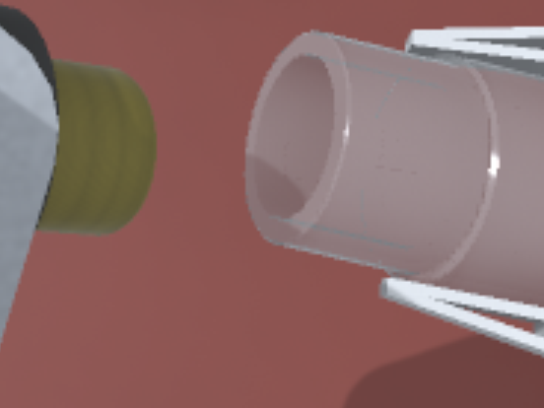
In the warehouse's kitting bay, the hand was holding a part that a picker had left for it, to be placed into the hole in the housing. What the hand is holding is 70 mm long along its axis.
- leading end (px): (108,151)
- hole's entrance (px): (291,135)
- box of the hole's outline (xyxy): [253, 53, 334, 219]
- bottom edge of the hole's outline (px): (275,218)
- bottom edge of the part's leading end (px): (97,230)
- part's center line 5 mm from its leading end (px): (82,148)
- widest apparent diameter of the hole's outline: 168 px
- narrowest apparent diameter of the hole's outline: 75 px
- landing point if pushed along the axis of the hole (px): (297,195)
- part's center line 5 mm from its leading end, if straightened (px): (79,144)
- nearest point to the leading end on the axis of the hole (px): (109,92)
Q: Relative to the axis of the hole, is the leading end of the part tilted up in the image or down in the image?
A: up
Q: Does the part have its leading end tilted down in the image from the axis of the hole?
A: no
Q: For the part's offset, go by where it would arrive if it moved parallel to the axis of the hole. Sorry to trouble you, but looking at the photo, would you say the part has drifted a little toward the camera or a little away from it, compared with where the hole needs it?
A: toward
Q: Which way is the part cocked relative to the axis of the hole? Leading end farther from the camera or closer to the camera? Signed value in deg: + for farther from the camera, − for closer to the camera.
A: 18
